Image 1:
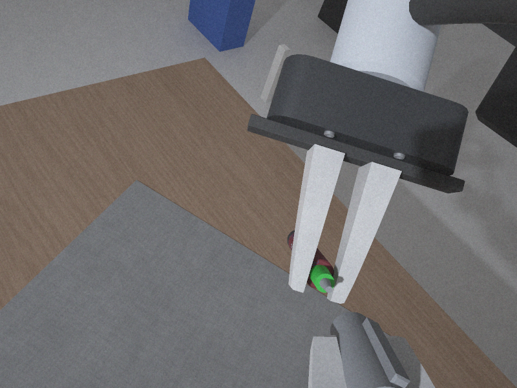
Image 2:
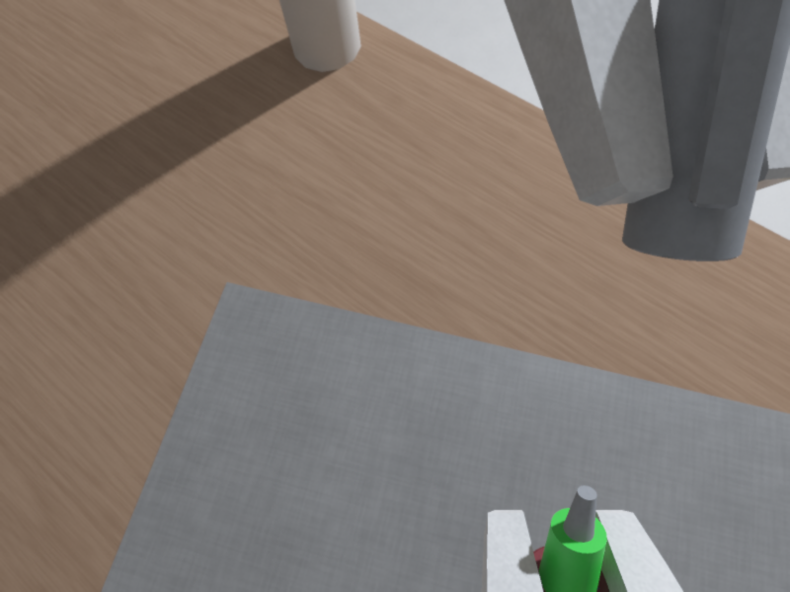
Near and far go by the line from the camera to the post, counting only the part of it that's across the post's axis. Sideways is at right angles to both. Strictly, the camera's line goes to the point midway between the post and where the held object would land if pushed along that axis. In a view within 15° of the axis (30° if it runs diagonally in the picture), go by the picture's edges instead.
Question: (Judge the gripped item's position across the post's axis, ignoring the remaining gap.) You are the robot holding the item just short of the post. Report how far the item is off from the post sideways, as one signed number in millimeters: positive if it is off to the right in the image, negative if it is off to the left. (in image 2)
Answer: +3.7 mm
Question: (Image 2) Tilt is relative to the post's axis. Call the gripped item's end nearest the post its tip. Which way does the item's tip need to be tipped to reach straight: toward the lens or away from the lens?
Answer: Away from the lens, by 7°.
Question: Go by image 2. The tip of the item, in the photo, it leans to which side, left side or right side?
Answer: right
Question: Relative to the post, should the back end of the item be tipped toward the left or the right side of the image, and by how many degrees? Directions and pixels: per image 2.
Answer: Toward the right side, 3 degrees
